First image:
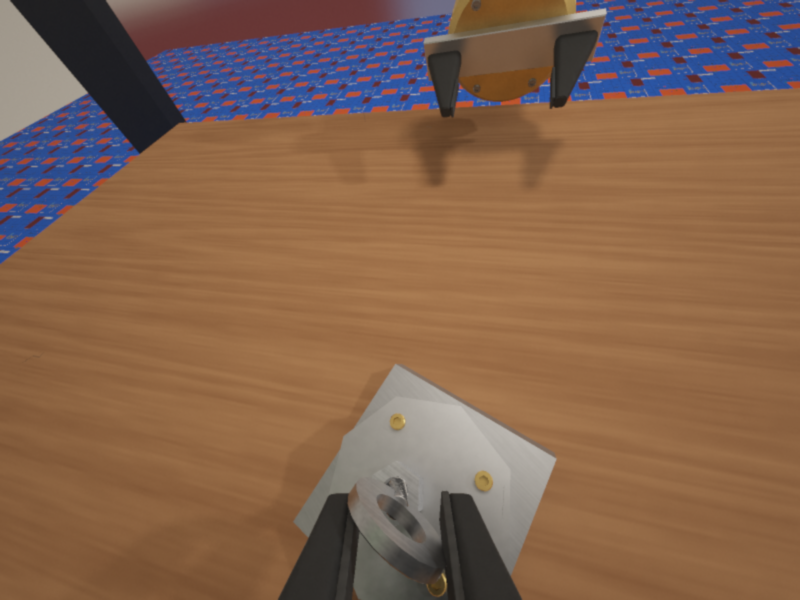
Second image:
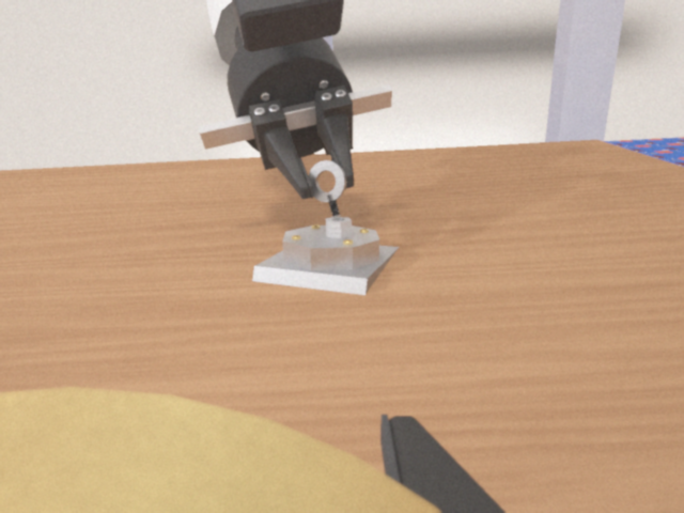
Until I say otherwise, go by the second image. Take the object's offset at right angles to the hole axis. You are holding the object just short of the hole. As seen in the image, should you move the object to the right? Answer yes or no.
Yes
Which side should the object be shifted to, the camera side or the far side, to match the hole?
The far side, 1.5 mm.
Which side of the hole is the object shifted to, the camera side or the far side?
The camera side, 1.5 mm.
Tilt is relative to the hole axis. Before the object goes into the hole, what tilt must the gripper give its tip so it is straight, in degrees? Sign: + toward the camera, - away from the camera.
-15.6°
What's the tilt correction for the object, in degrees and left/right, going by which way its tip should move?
14.6° left
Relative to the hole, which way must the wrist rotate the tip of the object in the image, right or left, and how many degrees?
Left, 14.6 degrees
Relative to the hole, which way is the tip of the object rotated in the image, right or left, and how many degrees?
Right, 14.6 degrees
